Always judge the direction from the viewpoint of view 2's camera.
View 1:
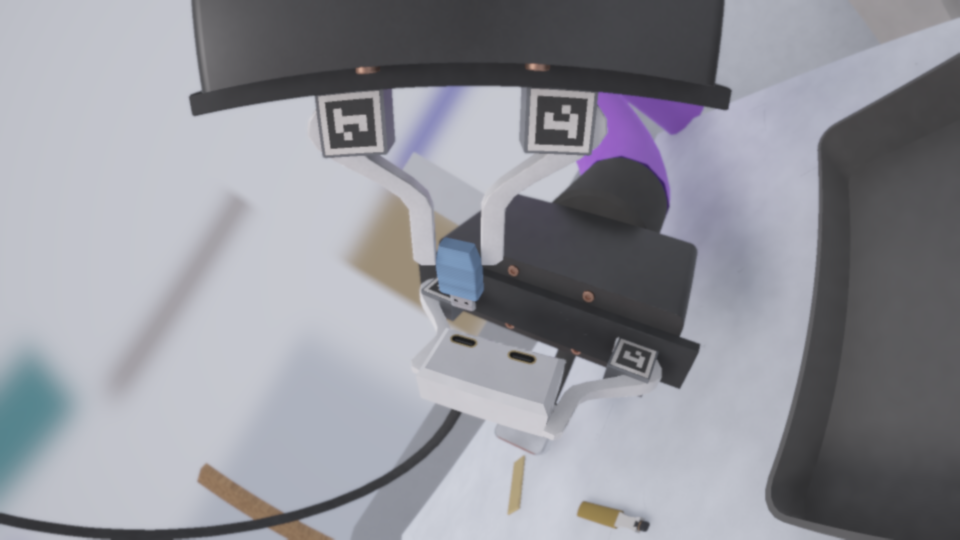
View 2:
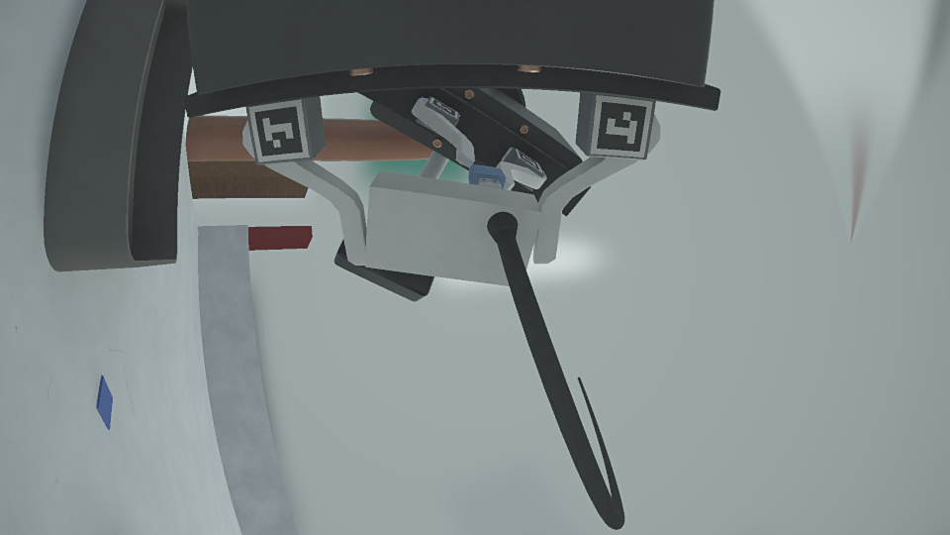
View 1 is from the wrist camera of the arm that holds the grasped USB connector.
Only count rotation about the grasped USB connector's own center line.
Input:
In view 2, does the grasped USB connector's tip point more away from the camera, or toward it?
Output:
toward

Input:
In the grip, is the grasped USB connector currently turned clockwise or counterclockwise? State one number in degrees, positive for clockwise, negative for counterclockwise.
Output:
-23.7
